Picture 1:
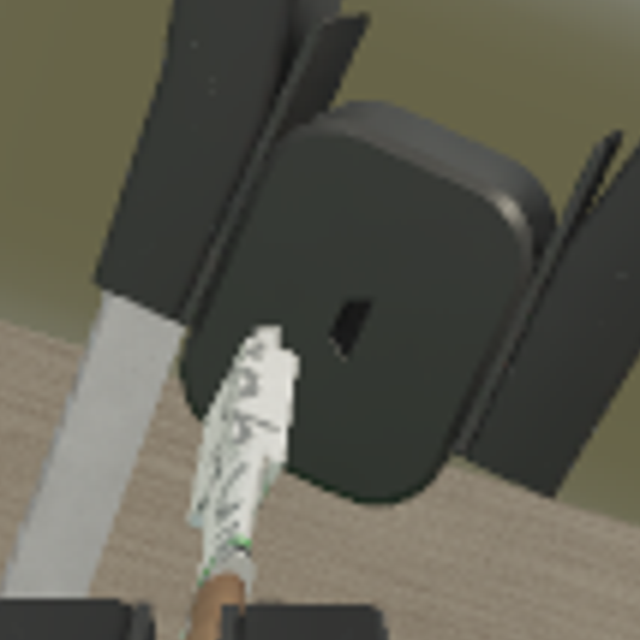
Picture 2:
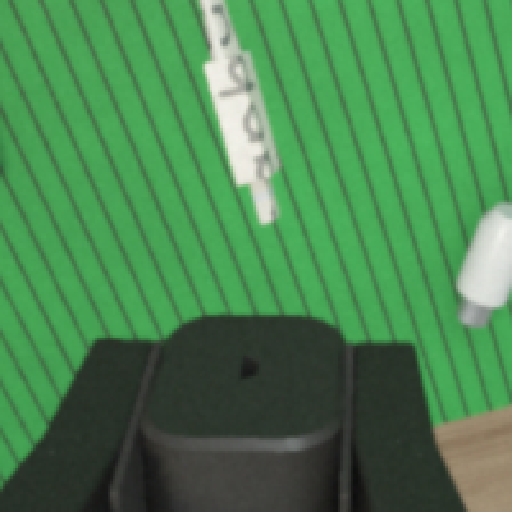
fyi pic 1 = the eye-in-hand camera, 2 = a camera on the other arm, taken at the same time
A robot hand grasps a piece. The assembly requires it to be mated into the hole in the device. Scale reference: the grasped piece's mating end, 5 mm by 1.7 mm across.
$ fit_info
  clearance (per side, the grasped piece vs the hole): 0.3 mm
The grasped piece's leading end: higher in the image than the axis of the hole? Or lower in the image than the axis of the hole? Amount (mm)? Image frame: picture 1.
2.6 mm higher

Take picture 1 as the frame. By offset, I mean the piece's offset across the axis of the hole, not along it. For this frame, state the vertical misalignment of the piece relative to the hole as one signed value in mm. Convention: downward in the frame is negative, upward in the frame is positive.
+2.6 mm

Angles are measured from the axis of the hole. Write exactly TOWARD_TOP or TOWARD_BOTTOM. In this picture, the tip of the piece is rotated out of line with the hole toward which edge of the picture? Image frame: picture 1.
TOWARD_TOP

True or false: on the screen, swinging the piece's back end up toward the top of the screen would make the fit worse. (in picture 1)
False

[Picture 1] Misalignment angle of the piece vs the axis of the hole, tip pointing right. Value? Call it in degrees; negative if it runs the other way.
-8

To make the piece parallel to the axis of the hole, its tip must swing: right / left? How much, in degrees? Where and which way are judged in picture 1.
8° right

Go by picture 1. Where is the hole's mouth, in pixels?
(348, 325)

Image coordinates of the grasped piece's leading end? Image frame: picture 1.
(257, 348)

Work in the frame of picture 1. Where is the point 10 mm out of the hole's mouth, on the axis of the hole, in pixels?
(323, 348)

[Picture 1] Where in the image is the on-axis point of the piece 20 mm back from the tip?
(235, 489)

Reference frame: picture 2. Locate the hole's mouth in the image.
(249, 367)

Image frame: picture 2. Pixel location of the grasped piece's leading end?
(271, 218)

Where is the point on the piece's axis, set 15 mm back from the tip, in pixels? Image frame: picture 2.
(239, 102)

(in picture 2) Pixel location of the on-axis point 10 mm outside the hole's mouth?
(247, 301)

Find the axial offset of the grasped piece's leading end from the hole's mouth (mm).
22.5

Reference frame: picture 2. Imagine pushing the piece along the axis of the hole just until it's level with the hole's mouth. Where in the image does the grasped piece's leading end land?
(274, 373)

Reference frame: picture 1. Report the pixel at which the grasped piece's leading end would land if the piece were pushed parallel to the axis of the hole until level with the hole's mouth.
(319, 295)

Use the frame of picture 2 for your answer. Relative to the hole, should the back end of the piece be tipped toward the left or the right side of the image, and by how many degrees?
Toward the right side, 14 degrees

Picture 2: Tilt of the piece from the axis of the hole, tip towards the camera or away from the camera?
towards
